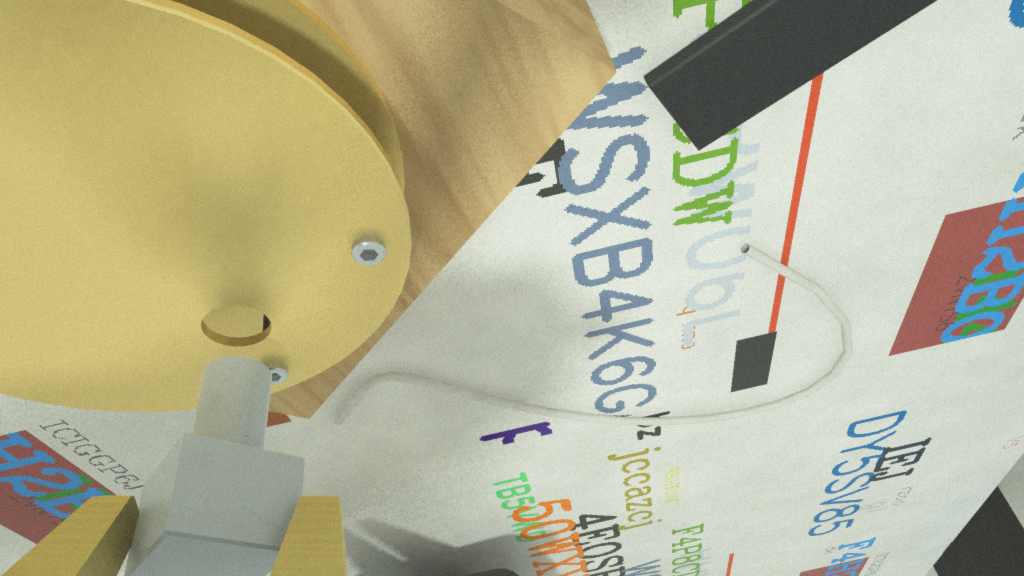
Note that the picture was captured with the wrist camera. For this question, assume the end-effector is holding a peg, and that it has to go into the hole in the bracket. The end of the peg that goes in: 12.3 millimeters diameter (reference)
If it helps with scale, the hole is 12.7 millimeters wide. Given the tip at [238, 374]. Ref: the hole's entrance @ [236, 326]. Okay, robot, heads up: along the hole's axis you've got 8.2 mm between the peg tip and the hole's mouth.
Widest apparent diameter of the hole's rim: 71 px
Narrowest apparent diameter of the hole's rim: 41 px
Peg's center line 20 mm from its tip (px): [223, 474]
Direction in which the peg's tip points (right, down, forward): [-0.10, -0.78, 0.62]
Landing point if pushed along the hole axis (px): [240, 339]
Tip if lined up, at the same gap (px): [233, 362]
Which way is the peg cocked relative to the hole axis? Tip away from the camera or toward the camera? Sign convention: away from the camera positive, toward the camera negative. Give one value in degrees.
-2.0
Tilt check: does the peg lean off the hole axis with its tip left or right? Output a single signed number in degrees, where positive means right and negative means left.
3.4
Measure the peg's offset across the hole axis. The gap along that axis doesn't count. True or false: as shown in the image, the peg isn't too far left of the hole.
True
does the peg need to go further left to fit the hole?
yes
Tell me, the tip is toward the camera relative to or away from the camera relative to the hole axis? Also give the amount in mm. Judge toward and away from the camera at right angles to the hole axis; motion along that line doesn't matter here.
4.0 mm away
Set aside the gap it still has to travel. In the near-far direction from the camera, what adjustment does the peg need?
Move it nearer the camera.
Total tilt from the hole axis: 3.9 deg
